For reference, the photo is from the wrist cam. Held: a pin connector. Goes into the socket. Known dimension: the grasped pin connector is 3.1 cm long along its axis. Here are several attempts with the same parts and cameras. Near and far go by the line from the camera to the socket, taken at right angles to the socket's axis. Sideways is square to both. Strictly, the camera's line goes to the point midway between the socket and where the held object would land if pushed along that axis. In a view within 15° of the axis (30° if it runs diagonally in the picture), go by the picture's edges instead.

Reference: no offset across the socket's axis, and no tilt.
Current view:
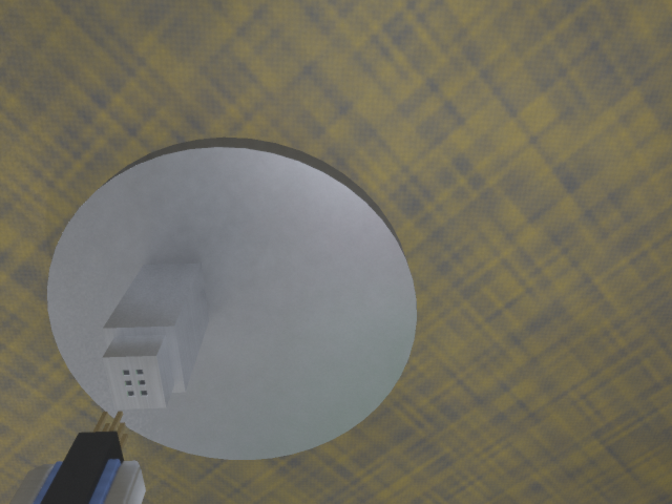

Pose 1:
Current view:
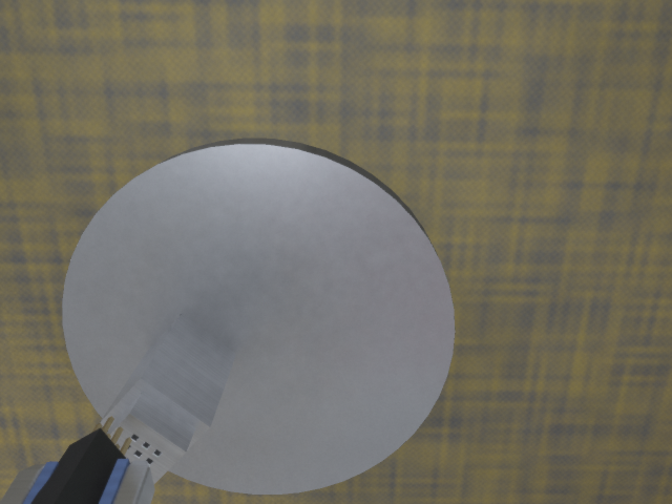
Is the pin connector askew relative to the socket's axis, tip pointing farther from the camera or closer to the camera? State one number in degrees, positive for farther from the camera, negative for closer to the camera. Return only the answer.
4.3
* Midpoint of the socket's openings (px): (142, 450)
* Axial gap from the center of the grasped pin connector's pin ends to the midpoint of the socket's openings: 2.3 mm

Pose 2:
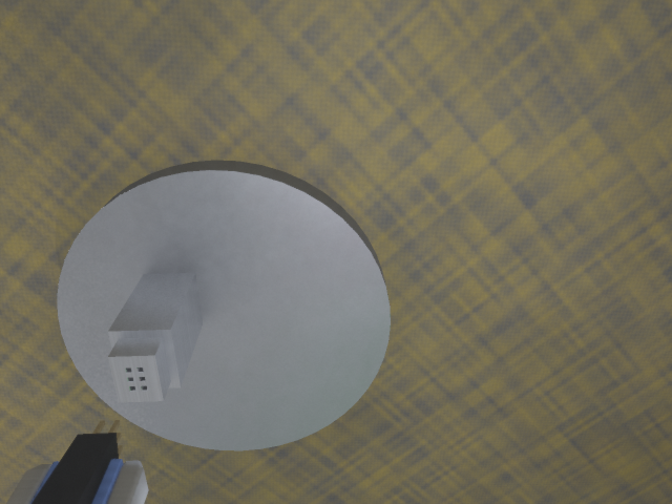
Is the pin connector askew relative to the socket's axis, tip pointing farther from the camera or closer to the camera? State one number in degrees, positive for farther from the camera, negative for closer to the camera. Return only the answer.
11.2
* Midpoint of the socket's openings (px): (136, 379)
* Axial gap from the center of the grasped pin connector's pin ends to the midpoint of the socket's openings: 24.5 mm

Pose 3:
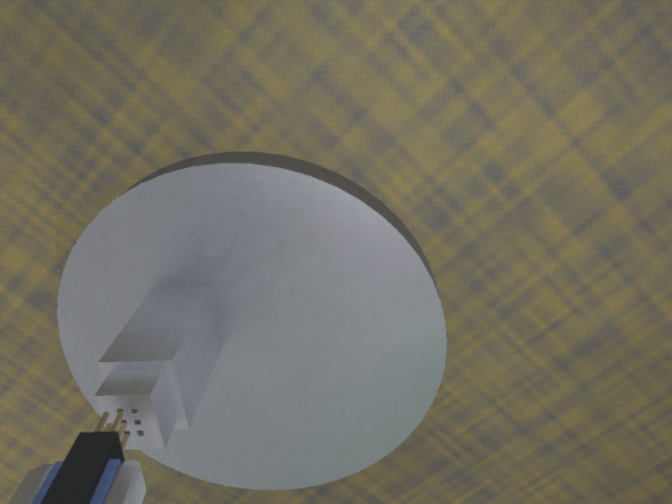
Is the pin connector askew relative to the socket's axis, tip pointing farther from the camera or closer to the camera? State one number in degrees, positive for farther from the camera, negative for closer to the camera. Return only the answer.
2.2
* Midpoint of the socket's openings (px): (130, 422)
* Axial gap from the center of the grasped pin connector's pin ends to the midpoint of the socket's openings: 2.0 mm

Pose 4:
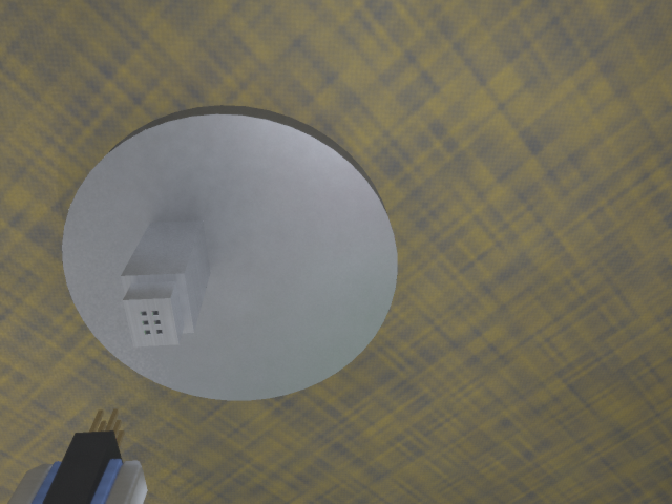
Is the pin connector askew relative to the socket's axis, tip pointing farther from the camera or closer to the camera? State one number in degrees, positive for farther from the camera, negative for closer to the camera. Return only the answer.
0.0
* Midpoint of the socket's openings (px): (151, 323)
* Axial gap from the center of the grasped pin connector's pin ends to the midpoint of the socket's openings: 29.4 mm
